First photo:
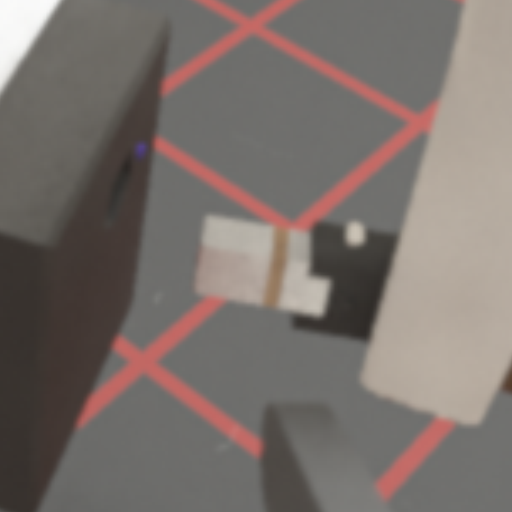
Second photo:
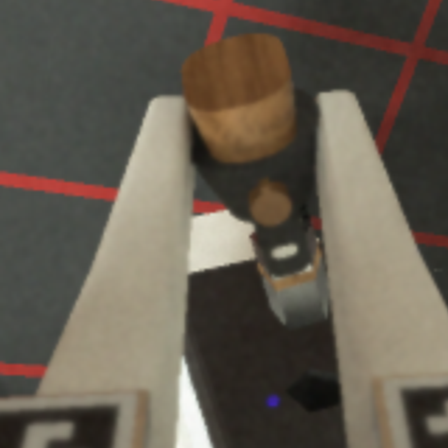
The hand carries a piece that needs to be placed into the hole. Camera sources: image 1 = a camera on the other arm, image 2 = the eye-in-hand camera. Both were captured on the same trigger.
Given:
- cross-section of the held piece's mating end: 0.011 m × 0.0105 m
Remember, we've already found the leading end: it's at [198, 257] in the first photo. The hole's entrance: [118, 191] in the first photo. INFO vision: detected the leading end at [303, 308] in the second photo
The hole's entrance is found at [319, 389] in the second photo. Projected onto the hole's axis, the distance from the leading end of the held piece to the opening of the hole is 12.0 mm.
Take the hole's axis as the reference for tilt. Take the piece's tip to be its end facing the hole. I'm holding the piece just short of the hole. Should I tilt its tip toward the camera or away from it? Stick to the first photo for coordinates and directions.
Away from the camera.
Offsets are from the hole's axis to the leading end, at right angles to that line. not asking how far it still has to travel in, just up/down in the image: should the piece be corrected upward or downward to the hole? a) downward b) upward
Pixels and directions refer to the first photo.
b
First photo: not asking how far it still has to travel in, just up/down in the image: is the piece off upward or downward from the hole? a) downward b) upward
a
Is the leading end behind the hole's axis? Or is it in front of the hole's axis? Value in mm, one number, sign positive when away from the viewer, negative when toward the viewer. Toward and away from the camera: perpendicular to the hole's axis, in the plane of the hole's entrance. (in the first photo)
5.6
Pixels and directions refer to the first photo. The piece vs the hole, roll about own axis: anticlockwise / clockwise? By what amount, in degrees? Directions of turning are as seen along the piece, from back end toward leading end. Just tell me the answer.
Clockwise, 9°
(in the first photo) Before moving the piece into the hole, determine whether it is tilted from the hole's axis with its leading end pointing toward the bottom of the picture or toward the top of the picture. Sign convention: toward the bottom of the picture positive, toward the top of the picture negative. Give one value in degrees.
7
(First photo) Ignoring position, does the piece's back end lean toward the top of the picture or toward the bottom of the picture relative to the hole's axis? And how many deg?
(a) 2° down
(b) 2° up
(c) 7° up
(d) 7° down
c
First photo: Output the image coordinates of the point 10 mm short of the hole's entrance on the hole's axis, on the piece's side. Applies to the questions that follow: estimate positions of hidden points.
[190, 213]
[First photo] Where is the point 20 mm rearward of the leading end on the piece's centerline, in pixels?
[346, 282]
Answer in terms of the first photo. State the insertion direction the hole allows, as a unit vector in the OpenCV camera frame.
[-0.93, -0.29, 0.22]
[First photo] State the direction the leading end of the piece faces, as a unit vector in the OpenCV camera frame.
[-0.98, -0.17, 0.09]
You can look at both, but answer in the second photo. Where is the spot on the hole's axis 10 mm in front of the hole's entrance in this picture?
[317, 344]
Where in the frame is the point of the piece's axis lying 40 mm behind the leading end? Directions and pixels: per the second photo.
[249, 120]
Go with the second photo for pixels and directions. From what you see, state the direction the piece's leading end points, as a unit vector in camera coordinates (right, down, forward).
[0.20, 0.87, 0.45]
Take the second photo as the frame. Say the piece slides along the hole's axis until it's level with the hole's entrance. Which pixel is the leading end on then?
[306, 362]
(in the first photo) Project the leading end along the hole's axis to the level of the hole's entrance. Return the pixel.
[114, 231]
